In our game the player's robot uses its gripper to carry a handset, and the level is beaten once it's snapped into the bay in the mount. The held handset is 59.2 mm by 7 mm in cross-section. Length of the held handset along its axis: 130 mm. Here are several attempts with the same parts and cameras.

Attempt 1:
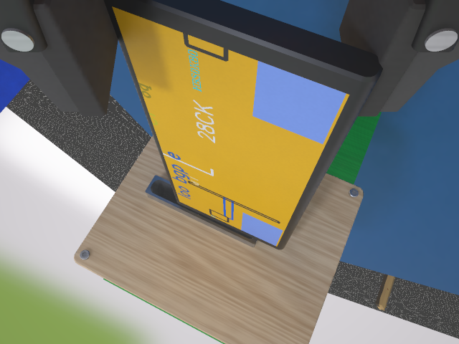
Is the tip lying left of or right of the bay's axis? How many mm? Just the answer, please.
Right, 13.0 mm

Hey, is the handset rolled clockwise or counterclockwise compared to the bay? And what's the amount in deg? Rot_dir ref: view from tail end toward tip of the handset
Counterclockwise, 1°

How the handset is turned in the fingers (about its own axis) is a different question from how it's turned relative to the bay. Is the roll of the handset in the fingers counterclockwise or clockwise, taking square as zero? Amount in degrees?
Clockwise, 26°

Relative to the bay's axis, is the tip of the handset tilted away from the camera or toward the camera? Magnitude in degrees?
0°
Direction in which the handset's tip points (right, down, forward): [0.00, 0.41, 0.91]

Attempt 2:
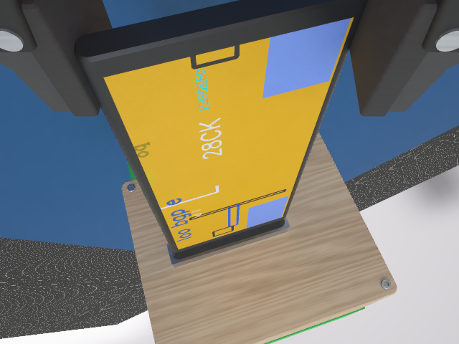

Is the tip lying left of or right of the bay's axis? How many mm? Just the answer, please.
0.0 mm

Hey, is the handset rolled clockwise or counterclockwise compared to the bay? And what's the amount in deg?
0°

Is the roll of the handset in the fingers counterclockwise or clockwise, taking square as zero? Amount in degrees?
Counterclockwise, 18°

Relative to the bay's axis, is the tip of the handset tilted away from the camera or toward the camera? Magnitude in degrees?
0°
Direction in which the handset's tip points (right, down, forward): [0.00, 0.45, 0.89]

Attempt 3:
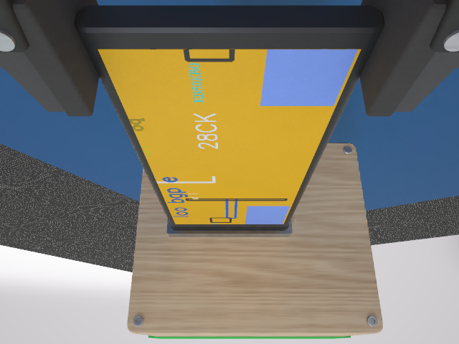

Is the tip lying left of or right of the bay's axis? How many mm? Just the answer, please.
0.0 mm

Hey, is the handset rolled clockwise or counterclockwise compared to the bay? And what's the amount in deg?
0°

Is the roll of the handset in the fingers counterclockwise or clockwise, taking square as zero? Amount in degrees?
0°

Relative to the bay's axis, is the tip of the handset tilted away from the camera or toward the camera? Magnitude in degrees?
0°
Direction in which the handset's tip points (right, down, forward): [0.00, 0.41, 0.91]

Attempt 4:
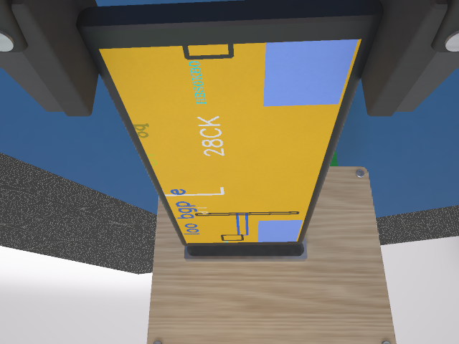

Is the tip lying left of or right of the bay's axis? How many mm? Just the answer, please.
Left, 2.3 mm

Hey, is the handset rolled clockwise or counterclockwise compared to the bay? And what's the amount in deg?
0°

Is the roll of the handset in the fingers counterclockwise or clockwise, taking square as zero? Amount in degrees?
0°

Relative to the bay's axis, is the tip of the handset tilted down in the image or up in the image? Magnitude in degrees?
Down, 5°
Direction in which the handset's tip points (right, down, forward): [0.05, 0.49, 0.87]

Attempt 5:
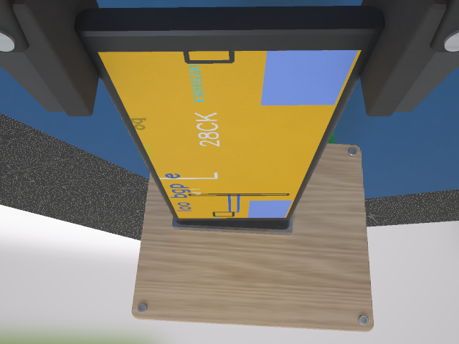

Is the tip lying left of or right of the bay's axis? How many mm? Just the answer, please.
Left, 0.1 mm

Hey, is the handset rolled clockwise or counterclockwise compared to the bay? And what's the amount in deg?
Counterclockwise, 3°

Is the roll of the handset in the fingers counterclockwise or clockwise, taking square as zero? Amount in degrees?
0°

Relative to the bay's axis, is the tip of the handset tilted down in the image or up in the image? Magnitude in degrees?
Down, 2°
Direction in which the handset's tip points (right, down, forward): [0.01, 0.39, 0.92]

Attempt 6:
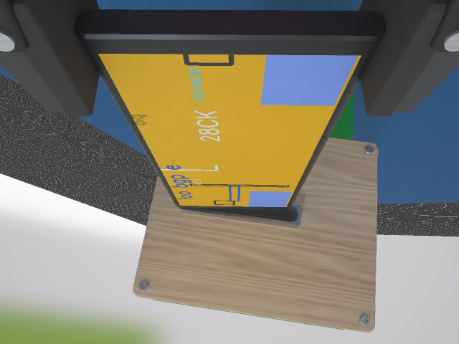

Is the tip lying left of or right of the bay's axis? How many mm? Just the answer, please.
Left, 3.9 mm

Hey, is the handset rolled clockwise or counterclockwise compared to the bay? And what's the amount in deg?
Counterclockwise, 7°

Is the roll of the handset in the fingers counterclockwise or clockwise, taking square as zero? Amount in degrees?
Clockwise, 1°

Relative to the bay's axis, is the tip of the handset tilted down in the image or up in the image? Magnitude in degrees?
0°
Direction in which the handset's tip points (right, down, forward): [0.02, 0.34, 0.94]
